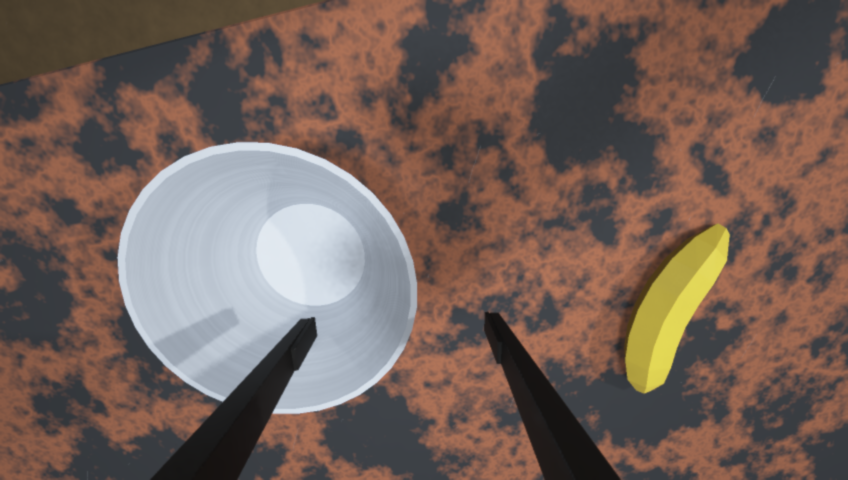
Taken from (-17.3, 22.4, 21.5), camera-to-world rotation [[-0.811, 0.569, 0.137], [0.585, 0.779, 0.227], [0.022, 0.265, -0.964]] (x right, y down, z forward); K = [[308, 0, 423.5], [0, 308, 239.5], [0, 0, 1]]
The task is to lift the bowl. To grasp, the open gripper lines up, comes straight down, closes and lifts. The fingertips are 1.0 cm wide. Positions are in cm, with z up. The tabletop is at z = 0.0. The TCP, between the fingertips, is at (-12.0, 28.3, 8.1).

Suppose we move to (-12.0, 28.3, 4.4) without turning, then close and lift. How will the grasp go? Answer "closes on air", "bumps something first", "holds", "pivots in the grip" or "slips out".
pivots in the grip

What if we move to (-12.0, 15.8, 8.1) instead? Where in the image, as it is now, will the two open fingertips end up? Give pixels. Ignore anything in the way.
(104, 97) and (312, 93)

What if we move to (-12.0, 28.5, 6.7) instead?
(327, 314) and (480, 310)

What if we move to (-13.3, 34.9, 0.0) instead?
(418, 323) and (521, 320)

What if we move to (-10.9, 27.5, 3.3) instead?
(317, 286) and (445, 282)
